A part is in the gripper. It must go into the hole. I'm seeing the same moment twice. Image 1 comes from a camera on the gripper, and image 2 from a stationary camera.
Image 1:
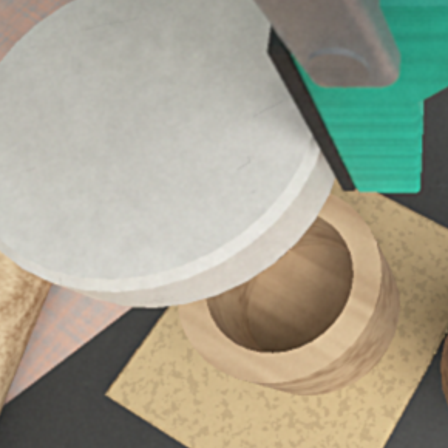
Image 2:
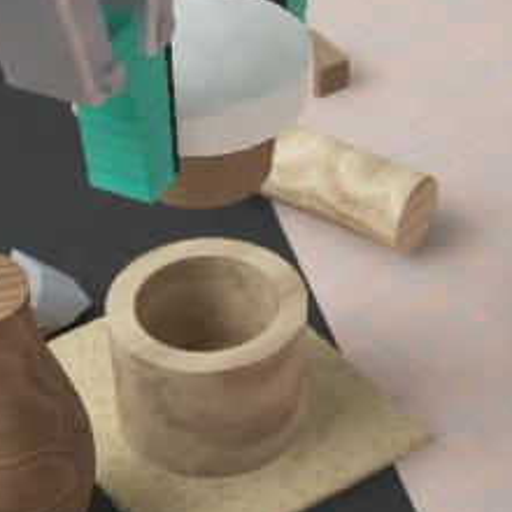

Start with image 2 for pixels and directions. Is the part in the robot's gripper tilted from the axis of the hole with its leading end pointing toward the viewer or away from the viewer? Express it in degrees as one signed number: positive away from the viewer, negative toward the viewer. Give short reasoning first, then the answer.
If it were straight, the part would be seen about 54° from end-on
It's seen about 54° from end-on
Its tail end leans 54 - 54 = 0°
Final answer: 0

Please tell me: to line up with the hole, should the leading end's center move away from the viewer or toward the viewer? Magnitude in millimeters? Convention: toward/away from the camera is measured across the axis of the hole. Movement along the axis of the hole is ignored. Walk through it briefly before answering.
Image 2: leading end at (202, 165), hole at (206, 302)
Image 1: leading end at (230, 196), hole at (279, 278)
Let g be the gap along the axis, d the offset away from image 2's camera, and s the offset to the right in image 2
s ≈ 0.7 mm
In image 2 it looks 24.8 mm out along the axis: 0.75 g + 0.66 d = 24.8
In image 1 it looks -4.4 mm across the axis (down is positive): 0.93 d - 0.38 s = -4.4
Solving: g = 37.0 mm, d = -4.4 mm
Final answer: 4.4 mm away
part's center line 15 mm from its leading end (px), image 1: (185, 152)
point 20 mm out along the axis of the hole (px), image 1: (244, 248)
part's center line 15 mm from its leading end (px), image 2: (199, 96)
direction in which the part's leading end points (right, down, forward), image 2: [0.05, 0.71, 0.70]
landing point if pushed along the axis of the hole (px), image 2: (210, 317)
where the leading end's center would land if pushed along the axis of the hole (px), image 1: (299, 264)

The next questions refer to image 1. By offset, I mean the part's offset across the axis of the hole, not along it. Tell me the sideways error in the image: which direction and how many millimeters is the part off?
Right, 3.5 mm

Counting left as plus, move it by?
3.5 mm
